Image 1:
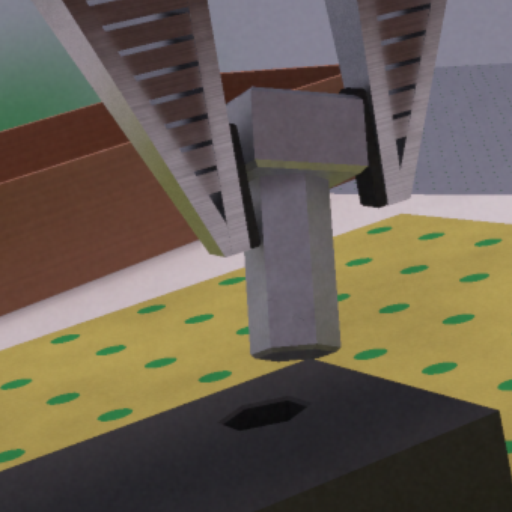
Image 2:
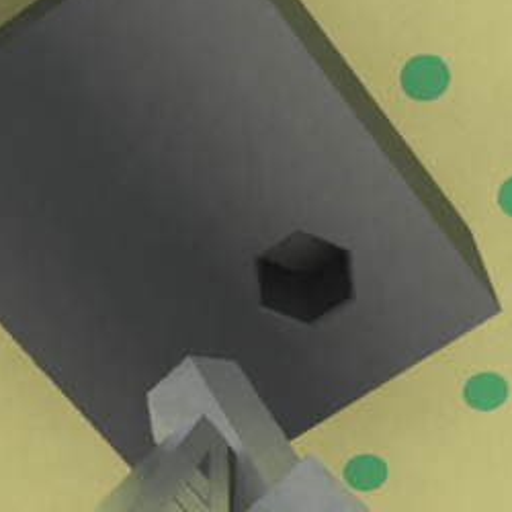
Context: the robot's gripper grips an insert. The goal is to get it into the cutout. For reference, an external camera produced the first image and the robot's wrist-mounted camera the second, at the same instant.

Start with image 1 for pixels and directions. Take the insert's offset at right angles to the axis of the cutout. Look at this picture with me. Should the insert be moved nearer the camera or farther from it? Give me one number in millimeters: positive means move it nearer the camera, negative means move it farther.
-17.4 mm
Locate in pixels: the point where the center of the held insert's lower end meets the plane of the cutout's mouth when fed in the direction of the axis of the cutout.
(312, 433)
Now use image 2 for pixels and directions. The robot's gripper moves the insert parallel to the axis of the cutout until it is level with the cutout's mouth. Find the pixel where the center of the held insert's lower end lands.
(199, 339)
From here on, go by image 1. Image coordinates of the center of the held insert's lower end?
(296, 355)
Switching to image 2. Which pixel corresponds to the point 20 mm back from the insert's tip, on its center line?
(249, 495)
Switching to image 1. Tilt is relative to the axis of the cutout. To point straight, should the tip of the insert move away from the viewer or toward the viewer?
away
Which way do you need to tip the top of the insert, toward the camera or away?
toward
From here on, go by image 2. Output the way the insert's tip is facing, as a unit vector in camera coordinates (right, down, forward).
[-0.42, -0.32, 0.85]
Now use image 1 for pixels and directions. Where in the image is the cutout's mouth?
(264, 412)
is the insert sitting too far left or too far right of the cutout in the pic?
too far right
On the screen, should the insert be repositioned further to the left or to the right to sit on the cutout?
It should be repositioned further to the left.
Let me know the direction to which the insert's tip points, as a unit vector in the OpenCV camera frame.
[0.09, 0.97, -0.24]
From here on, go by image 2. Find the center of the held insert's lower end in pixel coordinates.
(193, 395)
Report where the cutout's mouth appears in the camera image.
(303, 280)
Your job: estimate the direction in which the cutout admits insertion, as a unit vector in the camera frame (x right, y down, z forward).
[-0.01, -0.28, 0.96]
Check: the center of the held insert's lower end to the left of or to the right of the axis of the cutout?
Left
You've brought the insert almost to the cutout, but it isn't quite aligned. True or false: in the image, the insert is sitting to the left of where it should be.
True
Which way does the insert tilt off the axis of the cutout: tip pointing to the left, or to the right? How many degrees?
Left, 24.5°
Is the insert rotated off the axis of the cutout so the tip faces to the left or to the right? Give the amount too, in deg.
Left, 24.5°
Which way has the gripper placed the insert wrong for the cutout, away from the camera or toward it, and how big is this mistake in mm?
Away from the camera, 10.6 mm.
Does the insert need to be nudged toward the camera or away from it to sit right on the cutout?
Toward it
